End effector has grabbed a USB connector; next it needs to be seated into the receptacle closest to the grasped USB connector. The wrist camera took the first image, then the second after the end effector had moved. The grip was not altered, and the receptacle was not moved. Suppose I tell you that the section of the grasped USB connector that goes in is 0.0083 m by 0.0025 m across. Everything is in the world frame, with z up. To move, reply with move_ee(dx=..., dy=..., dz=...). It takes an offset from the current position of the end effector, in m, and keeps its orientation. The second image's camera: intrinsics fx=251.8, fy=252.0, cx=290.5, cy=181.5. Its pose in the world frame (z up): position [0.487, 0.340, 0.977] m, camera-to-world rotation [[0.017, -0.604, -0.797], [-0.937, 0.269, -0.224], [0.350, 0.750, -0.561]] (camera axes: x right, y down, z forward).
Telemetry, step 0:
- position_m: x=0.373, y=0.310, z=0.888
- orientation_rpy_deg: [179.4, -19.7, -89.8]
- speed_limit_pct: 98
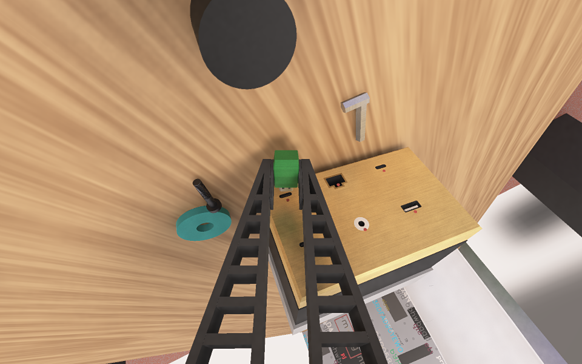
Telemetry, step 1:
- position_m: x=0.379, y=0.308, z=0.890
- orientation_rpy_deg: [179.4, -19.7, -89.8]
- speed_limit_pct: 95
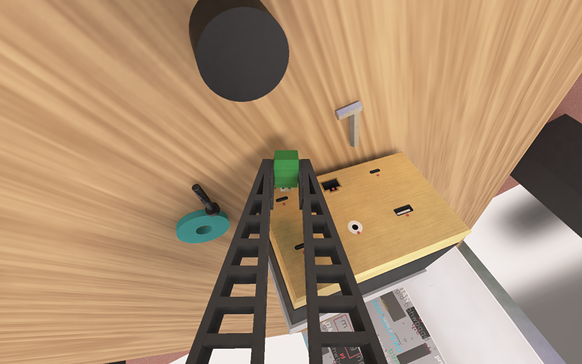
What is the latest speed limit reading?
95%

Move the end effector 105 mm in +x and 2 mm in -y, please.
move_ee(dx=0.105, dy=-0.002, dz=0.000)
